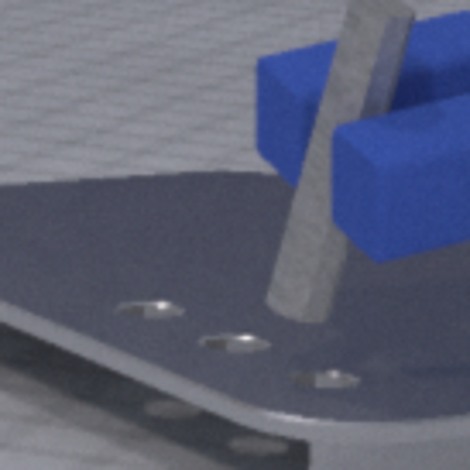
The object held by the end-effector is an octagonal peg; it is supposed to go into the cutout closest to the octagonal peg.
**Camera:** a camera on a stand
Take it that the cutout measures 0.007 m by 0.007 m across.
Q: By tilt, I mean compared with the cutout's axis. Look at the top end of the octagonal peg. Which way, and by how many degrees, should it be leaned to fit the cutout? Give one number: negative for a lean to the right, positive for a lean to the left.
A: +12°

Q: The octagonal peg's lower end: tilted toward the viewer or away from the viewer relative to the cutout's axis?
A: away

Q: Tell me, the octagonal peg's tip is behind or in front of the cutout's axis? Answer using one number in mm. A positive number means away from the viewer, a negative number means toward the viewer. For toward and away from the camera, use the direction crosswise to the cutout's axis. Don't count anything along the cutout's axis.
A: -2.3

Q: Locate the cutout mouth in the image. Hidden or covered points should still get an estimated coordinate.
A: [323, 379]

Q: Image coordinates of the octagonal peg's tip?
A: [297, 308]

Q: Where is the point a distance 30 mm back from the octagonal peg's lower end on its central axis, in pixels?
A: [372, 43]

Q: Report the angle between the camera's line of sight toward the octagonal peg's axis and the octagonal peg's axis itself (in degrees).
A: 69°

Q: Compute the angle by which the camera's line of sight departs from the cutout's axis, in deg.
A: 76°

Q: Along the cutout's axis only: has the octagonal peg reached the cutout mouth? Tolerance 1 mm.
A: no

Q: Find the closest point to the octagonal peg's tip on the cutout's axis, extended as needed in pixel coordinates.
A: [327, 305]

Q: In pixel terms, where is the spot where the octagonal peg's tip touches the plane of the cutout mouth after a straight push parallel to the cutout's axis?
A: [293, 382]
